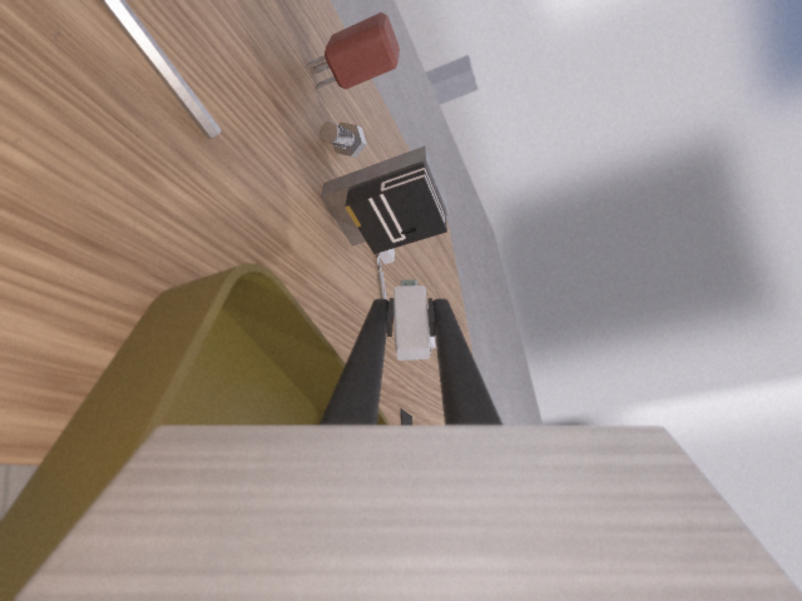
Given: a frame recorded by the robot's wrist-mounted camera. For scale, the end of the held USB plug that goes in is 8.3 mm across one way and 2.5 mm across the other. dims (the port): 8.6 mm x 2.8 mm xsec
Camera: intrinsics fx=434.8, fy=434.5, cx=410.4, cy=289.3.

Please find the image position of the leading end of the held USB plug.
(408, 281)
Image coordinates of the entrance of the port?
(408, 231)
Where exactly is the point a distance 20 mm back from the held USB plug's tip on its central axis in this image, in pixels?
(410, 312)
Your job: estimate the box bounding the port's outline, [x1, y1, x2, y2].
[400, 227, 416, 234]
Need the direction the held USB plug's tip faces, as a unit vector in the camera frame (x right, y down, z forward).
[-0.05, -0.71, 0.70]
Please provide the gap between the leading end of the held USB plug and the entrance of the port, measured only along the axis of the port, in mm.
37.0
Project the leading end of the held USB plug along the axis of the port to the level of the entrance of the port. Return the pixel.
(409, 232)
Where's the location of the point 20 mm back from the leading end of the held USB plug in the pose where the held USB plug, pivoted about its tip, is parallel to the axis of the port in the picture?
(408, 313)
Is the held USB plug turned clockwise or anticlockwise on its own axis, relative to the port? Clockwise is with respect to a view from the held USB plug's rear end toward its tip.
Clockwise
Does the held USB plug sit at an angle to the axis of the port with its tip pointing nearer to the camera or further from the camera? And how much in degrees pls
1.0° further
